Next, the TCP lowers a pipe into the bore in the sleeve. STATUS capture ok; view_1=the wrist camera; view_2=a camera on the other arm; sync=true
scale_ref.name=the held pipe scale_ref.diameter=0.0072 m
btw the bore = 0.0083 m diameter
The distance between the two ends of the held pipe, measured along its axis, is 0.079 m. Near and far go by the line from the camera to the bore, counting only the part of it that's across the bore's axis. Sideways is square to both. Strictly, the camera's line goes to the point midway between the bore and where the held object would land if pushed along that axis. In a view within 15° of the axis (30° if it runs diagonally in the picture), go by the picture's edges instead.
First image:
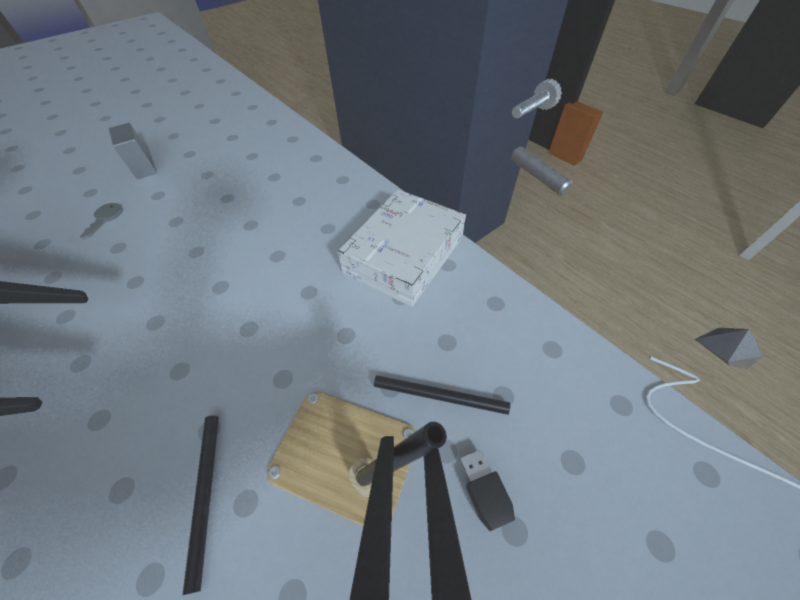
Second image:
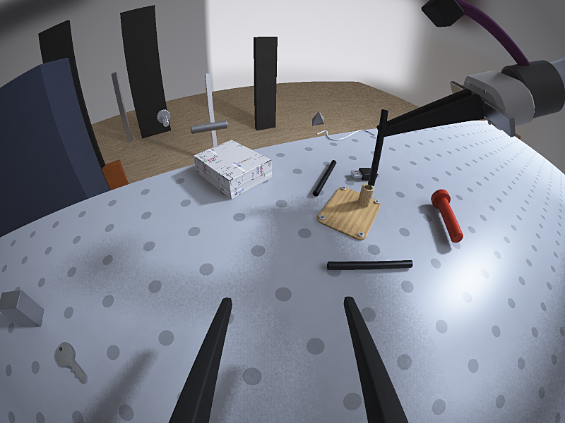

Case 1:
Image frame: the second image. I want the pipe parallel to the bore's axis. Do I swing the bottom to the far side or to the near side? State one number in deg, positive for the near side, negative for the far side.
-20

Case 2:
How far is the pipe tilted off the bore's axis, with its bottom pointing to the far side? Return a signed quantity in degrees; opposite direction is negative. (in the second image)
-20

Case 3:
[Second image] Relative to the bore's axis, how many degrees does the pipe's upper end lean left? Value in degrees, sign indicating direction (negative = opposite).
4

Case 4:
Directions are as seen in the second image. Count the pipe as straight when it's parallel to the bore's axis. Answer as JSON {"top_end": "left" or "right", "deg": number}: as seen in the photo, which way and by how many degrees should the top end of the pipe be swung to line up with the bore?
{"top_end": "right", "deg": 4}

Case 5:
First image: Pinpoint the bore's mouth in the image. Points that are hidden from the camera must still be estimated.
(364, 473)

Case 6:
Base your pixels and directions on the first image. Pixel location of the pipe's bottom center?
(364, 477)

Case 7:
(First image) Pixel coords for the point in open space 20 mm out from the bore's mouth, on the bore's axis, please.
(359, 464)

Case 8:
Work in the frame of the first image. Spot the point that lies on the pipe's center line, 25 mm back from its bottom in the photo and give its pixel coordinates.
(379, 467)

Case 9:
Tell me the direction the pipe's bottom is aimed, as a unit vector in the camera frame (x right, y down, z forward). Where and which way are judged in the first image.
[-0.33, 0.54, 0.77]

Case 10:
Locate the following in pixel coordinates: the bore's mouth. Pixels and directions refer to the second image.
(368, 187)

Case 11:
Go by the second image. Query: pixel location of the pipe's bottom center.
(370, 184)

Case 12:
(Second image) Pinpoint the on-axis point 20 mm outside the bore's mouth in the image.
(373, 171)

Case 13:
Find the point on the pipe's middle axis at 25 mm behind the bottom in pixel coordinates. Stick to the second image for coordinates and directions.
(375, 161)

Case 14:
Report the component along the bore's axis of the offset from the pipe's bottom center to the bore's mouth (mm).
3.1 mm

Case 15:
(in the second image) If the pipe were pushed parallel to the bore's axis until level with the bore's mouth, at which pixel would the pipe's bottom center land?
(370, 187)

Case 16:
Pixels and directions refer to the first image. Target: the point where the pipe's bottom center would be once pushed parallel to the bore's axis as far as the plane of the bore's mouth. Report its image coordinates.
(364, 478)
